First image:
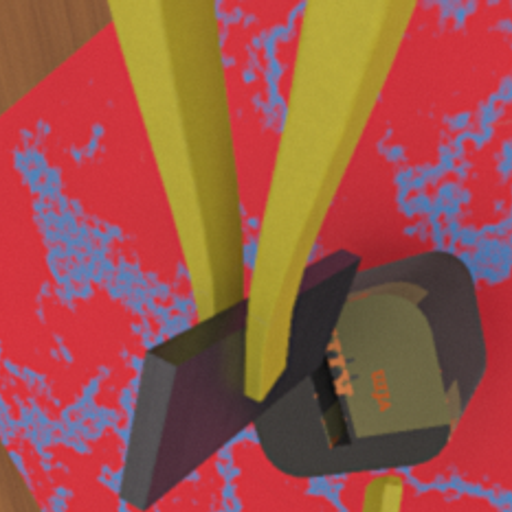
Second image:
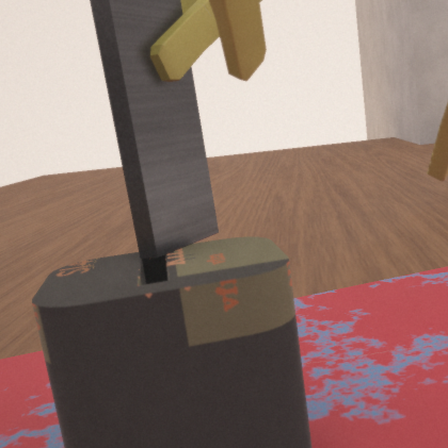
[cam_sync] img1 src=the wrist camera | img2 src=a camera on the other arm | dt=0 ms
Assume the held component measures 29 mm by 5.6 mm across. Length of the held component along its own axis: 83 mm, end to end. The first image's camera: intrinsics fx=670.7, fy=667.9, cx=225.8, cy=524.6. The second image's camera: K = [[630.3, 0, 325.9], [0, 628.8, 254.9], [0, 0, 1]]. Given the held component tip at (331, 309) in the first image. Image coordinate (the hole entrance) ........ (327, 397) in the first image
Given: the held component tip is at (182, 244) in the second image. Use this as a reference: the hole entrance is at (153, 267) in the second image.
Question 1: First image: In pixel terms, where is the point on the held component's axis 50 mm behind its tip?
(238, 373)

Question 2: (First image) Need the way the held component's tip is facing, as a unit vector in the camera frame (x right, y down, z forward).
[0.48, -0.49, 0.73]

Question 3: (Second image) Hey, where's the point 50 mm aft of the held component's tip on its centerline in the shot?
(148, 56)

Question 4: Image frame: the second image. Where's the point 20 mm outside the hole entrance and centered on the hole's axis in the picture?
(138, 184)

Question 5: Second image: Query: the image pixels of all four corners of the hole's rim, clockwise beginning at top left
(141, 257), (165, 253), (167, 280), (139, 285)

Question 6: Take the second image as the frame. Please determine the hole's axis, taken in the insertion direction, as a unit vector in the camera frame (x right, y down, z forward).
[0.10, 0.97, 0.23]

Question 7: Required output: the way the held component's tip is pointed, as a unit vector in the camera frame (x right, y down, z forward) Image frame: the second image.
[0.12, 0.97, 0.22]

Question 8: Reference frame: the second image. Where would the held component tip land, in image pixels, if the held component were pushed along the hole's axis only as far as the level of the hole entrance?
(182, 245)

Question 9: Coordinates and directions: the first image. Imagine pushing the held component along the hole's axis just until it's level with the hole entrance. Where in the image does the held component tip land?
(331, 309)

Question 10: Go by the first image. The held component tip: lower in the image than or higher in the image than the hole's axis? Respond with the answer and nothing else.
Higher

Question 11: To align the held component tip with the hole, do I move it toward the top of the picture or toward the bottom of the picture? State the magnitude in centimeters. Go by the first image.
Down, 2.35 cm

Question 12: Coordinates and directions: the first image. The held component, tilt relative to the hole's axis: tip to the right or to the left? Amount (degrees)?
Right, 1.1 degrees

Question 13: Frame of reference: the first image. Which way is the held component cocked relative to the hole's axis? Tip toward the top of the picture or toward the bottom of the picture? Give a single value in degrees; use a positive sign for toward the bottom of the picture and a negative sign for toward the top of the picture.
0.4

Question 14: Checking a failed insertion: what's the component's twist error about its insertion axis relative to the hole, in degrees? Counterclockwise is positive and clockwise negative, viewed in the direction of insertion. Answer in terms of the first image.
-37.5°

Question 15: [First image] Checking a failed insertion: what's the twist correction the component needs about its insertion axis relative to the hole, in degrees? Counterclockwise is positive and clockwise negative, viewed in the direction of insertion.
37.5°
